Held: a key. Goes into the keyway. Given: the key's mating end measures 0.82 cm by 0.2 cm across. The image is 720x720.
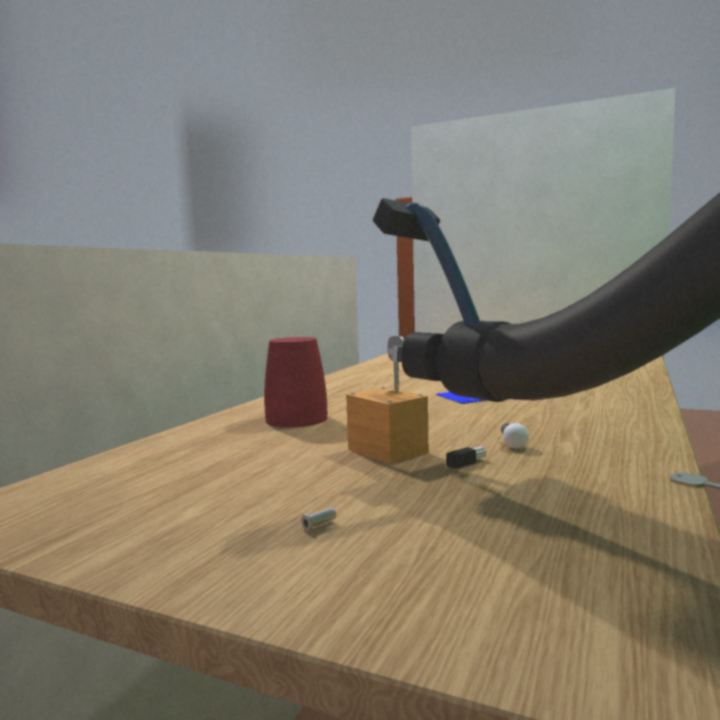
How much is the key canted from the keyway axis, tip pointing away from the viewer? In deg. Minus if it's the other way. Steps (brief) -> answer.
If it were straight, the key would be seen about 79° from end-on
It's seen about 85° from end-on
Its rear end leans 85 - 79 = 6° away from the viewer, so its tip points toward the viewer
So: -6
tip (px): [397, 391]
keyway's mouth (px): [393, 391]
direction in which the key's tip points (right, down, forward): [0.03, 1.00, 0.03]
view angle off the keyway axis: 79°
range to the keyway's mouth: 63.5 cm
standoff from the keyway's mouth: 0.3 mm
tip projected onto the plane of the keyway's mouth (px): [397, 392]
